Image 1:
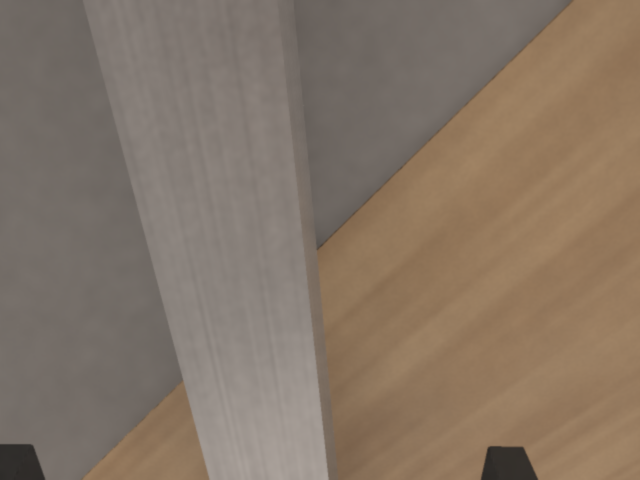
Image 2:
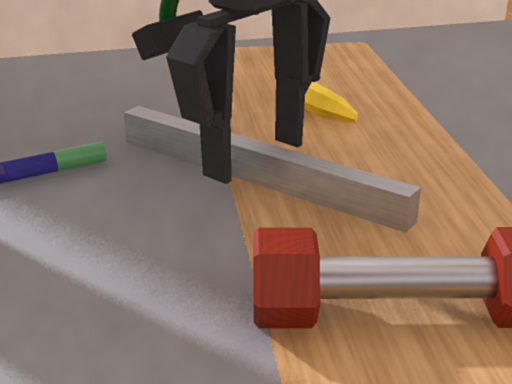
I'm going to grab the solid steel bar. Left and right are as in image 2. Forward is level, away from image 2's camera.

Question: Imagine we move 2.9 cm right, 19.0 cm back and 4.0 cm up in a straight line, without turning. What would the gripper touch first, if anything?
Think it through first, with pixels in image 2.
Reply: Path of the gripper's tip: (254, 159) to (308, 242)
Height above the table: 1.8 cm to 5.8 cm
After 3.7 cm, a finger hits the solid steel bar at (307, 154).
Answer: The solid steel bar
